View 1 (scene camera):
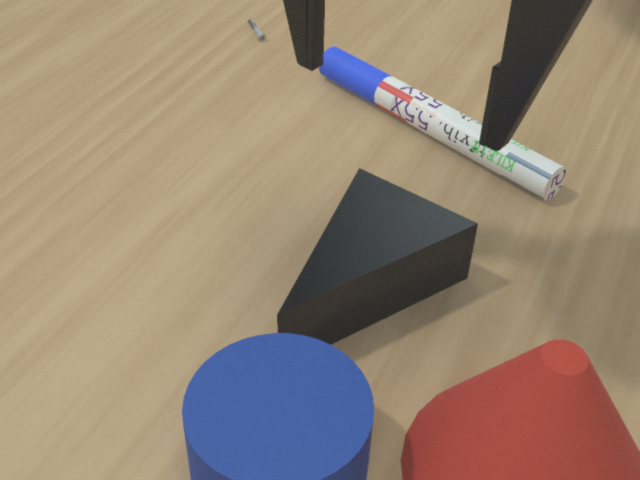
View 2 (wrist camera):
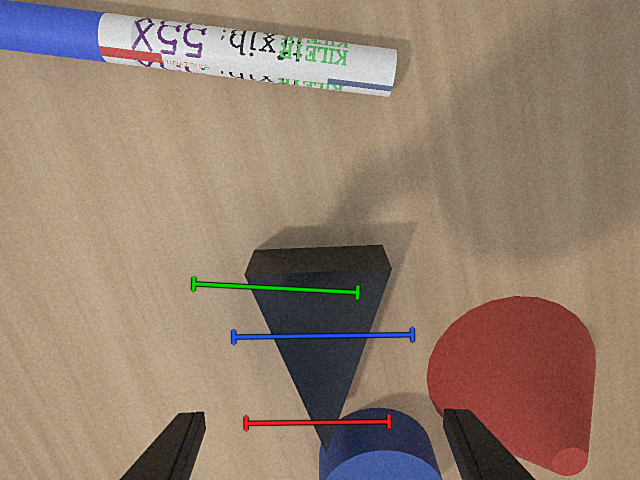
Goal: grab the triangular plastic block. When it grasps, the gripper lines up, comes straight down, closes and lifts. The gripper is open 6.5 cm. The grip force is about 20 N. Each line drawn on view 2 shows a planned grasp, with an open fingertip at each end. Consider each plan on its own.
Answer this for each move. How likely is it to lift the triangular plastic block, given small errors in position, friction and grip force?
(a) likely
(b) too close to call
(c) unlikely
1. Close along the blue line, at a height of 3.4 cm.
c
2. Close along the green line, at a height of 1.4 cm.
c
